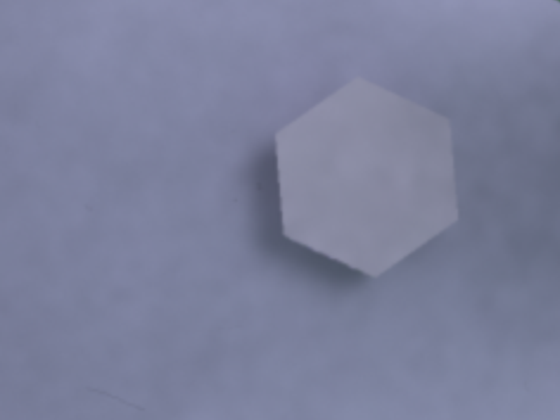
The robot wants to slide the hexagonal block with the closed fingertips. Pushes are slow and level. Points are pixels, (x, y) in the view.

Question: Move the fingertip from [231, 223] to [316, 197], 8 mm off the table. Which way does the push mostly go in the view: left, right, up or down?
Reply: right

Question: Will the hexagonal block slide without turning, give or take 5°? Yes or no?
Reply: Yes
